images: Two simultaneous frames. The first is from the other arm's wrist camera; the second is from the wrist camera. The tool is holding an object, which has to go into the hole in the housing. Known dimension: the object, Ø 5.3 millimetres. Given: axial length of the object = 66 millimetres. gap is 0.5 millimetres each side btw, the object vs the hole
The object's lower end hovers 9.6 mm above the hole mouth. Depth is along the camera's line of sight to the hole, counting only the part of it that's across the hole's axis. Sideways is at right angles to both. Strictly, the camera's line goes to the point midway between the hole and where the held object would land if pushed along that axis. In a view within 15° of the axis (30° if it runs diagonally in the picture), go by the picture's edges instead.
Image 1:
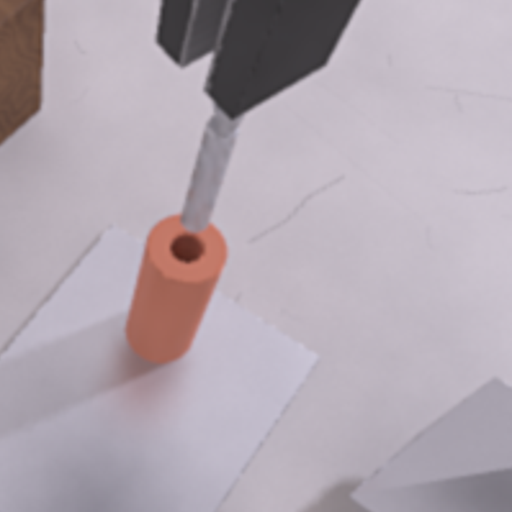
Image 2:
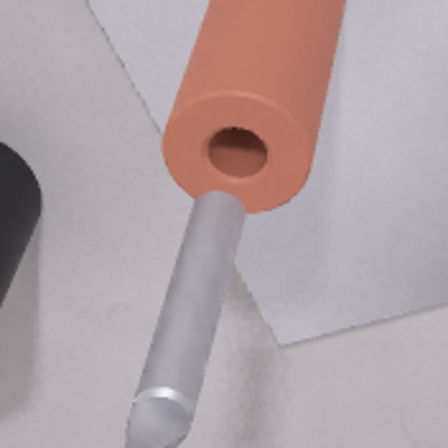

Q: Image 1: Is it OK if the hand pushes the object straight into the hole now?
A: Yes. It's lined up and straight, so push it straight in.
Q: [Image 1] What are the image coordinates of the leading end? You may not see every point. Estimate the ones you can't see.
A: (194, 221)
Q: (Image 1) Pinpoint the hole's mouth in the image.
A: (186, 247)
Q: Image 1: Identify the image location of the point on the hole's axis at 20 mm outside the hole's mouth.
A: (205, 191)
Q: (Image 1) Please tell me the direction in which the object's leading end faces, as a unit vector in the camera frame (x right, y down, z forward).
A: [0.02, 0.48, 0.88]
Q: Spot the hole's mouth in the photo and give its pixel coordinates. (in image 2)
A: (236, 155)
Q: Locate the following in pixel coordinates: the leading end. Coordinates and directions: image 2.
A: (219, 209)
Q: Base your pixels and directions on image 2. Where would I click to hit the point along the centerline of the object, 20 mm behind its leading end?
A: (182, 340)
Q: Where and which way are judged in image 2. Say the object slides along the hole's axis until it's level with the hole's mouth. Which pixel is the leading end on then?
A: (234, 156)
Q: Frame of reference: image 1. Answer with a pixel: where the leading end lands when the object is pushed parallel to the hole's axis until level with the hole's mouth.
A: (186, 246)
